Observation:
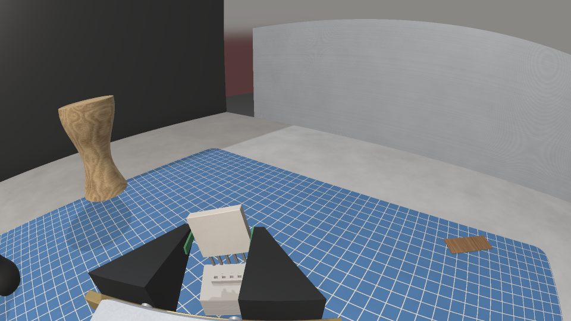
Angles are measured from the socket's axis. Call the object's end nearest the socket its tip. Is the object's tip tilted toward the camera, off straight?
Yes.

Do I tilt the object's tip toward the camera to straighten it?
No.

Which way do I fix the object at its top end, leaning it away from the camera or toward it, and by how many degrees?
Toward the camera, 10°

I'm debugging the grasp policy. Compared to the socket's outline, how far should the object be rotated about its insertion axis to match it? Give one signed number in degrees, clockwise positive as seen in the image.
-7°

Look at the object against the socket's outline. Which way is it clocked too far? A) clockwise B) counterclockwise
A

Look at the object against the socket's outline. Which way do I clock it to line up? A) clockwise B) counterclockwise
B

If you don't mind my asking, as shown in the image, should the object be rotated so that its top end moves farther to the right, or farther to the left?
Its top end should move 11° farther to the right.
